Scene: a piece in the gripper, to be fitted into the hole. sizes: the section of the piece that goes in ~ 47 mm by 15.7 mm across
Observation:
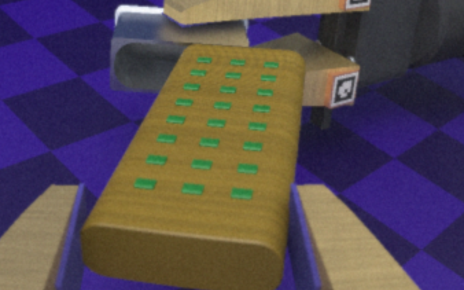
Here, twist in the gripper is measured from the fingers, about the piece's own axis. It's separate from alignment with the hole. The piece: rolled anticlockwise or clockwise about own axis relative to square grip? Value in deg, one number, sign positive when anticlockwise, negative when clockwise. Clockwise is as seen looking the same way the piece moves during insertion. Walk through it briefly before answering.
Across its leading end, its midline runs from (182, 61) to (304, 70)
Square in the fingers, that would run from (182, 62) to (304, 70)
So it's rolled about 0°
Final answer: 0

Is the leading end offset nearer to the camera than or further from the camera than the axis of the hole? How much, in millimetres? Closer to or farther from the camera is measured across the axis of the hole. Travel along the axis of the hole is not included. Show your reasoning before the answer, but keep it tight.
Leading end at (242, 66), hole at (179, 68)
Gap along the axis ≈ 6.7 mm
Pushed straight in, it lands at (241, 59)
Its miss has a component of 4.4 px nearer to the camera
Scale that way ≈ 2.39 px/mm
Offset = 4.4 / 2.39 = 1.8 mm
Final answer: Nearer, 1.8 mm

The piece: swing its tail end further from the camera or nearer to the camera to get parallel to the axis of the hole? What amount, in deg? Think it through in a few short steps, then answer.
Leading end at (242, 66)
50 mm back along its center line: (223, 125)
If it were straight, that would be at (254, 129)
The difference has a component of 5.5 px nearer to the camera
At about 2.84 px/mm, that's 5.5 / 2.84 = 1.9 mm
Its tail end leans asin(1.9 / 50) = 2° that way, so its leading end points further from the camera
Final answer: Further, 2°

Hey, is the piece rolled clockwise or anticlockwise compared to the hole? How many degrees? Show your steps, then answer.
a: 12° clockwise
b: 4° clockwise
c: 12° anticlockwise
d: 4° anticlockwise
Across its leading end, its midline runs from (182, 61) to (304, 70)
Matched to the hole, that would run from (183, 57) to (303, 74)
So it's rolled about 4° anticlockwise
Final answer: d

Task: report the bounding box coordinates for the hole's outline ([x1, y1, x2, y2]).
[114, 43, 244, 93]

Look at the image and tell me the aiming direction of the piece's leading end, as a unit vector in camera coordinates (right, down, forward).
[0.17, -0.33, 0.93]

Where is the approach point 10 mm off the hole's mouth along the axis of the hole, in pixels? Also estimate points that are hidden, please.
(179, 79)
